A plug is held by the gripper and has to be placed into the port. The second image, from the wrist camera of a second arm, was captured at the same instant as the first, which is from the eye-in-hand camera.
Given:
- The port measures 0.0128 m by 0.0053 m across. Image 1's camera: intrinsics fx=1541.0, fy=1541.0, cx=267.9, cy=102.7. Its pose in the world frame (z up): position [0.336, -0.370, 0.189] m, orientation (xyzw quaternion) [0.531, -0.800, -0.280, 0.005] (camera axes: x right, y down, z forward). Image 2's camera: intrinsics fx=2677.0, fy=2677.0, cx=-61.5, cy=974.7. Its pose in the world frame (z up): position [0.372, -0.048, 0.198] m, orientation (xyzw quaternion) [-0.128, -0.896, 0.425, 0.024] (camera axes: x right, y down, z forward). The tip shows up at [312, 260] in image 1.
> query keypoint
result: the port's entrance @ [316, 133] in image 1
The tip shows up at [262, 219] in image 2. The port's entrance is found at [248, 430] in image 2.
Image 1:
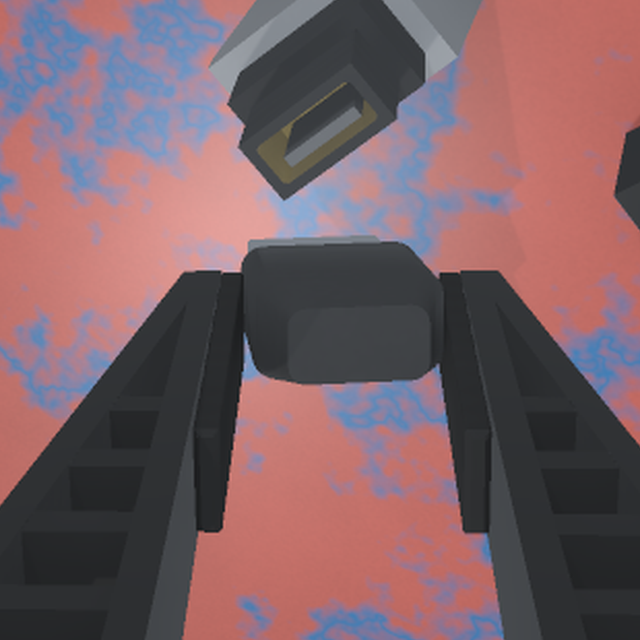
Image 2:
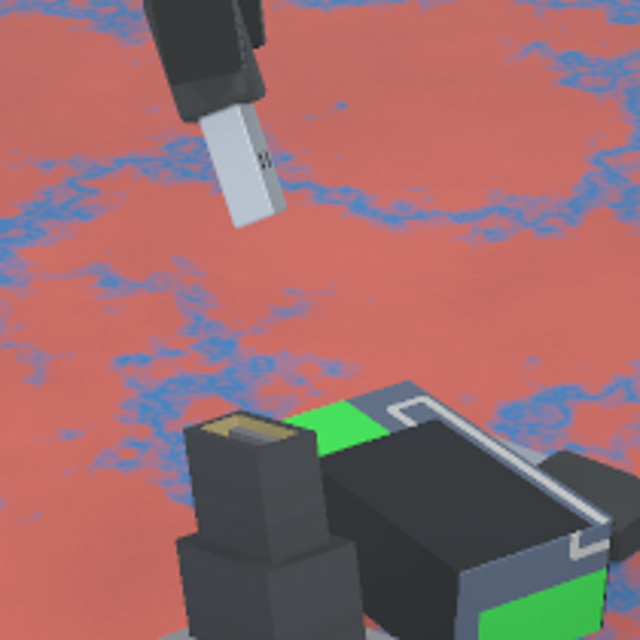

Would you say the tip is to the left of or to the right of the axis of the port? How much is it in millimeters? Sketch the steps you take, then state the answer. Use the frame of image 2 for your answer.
Tip at [262, 219], port at [248, 430]
Gap along the axis ≈ 22.6 mm
Pushed straight in, it lands at [288, 422]
Its miss has a component of 40.4 px right
Scale that way ≈ 9.05 px/mm
Offset = 40.4 / 9.05 = 4.5 mm
=> Right, 4.5 mm
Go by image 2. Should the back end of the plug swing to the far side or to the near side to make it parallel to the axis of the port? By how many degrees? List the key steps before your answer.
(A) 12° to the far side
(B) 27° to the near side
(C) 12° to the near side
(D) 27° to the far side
If it were straight, the plug would be seen about 78° from end-on
It's seen about 90° from end-on
Its back end leans 90 - 78 = 12° to the far side, so its tip points to the near side
=> C
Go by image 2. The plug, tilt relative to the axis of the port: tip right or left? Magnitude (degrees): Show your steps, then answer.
Tip at [262, 219]
10 mm back along its center line: [231, 128]
If it were straight, that would be at [250, 124]
The difference has a component of 18.4 px left
At about 9.48 px/mm, that's 18.4 / 9.48 = 1.9 mm
Its back end leans asin(1.9 / 10) = 11° that way, so its tip points right
=> Right, 11°
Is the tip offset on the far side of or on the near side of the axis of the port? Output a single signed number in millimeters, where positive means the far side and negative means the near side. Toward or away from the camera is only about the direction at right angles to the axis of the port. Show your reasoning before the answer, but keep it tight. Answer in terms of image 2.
Image 2: tip at [262, 219], port at [248, 430]
Image 1: tip at [312, 260], port at [316, 133]
Let g be the gap along the axis, d the offset away from image 2's camera, and s the offset to the right in image 2
s ≈ 4.5 mm
In image 2 it looks 21.9 mm out along the axis: 0.96 g + 0.28 d = 21.9
In image 1 it looks 2.1 mm across the axis (right is positive): 0.95 d + 0.33 s = 2.1
Solving: g = 22.6 mm, d = 0.6 mm
=> +0.6
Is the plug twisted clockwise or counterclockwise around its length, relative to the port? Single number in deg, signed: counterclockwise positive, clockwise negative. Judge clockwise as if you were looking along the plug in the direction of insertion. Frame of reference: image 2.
-38
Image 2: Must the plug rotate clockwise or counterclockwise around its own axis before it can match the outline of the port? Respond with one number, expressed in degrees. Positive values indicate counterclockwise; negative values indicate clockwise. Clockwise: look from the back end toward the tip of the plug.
+38
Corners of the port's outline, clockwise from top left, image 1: [254, 149], [348, 79], [379, 117], [285, 185]
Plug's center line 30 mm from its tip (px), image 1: [358, 344]
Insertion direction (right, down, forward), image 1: [0.10, -0.32, 0.94]
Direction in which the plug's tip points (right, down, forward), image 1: [-0.08, -0.10, 0.99]
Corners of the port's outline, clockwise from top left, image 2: [198, 427], [237, 414], [299, 432], [259, 446]
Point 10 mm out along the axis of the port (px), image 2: [236, 342]
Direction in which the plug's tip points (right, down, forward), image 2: [0.35, 0.91, 0.21]
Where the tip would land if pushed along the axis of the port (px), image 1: [328, 171]
